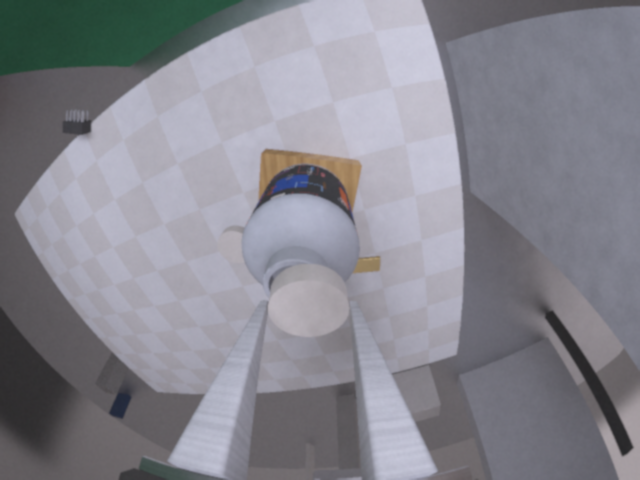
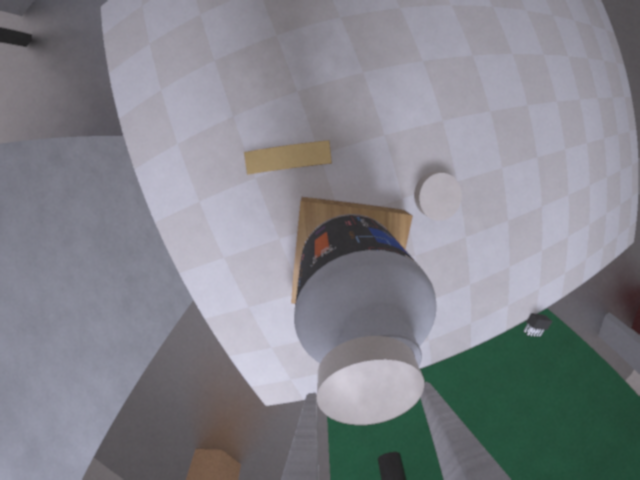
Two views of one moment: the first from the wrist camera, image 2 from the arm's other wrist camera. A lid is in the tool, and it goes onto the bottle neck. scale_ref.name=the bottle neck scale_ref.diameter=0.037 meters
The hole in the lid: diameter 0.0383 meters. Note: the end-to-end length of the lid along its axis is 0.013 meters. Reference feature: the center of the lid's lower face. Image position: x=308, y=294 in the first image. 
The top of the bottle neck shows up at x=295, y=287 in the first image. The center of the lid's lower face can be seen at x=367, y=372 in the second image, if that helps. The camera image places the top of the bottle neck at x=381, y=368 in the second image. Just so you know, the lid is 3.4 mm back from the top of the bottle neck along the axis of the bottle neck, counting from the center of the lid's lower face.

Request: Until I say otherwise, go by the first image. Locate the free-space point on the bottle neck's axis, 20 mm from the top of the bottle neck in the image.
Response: x=292, y=314
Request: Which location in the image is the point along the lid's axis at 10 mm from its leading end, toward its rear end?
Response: x=308, y=307
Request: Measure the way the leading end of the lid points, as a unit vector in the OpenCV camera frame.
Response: [-0.04, -0.51, 0.86]
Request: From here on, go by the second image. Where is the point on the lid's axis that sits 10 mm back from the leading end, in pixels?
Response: x=370, y=390
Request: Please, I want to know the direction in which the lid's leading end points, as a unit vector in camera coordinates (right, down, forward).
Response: [0.02, -0.32, 0.95]
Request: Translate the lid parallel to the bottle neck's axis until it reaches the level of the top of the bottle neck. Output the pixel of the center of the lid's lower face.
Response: x=366, y=367
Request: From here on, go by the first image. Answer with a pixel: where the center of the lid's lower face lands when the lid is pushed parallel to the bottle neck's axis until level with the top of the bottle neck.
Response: x=308, y=290
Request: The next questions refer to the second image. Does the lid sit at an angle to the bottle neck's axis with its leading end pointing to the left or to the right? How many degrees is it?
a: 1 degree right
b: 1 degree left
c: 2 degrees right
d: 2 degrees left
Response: c
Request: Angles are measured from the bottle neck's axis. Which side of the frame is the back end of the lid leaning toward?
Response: Left
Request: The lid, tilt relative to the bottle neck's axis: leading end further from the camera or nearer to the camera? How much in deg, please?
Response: Further, 1 degree
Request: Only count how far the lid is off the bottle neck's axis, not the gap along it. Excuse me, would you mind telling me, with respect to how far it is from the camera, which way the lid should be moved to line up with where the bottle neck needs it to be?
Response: Farther from the camera
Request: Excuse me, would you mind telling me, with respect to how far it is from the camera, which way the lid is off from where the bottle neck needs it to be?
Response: Too near the camera
